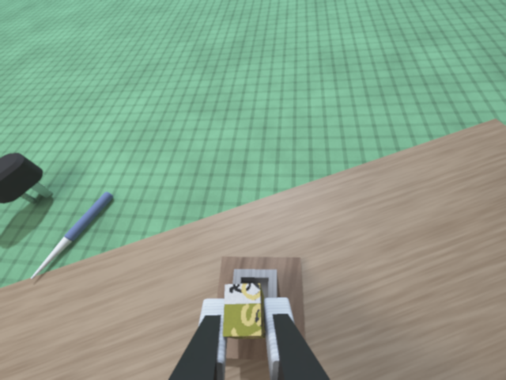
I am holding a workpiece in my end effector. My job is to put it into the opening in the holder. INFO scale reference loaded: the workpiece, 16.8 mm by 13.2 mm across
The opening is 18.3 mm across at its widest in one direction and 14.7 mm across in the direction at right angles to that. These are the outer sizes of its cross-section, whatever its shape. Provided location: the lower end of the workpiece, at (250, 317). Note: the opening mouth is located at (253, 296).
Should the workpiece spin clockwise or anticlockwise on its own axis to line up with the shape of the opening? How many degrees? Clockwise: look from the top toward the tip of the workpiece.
clockwise, 4 degrees
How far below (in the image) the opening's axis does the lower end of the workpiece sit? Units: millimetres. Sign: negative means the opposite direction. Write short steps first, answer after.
Tip at (250, 317), opening at (253, 296)
Gap along the axis ≈ 5.4 mm
Pushed straight in, it lands at (252, 318)
Its miss has a component of 22.5 px toward the bottom of the picture
Scale that way ≈ 2.24 px/mm
Offset = 22.5 / 2.24 = 10.0 mm
Final answer: 10.0
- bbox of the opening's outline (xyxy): [237, 276, 268, 317]
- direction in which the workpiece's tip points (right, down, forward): [0.09, 0.54, 0.84]
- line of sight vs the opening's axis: 12 degrees
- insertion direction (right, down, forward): [0.12, 0.54, 0.83]
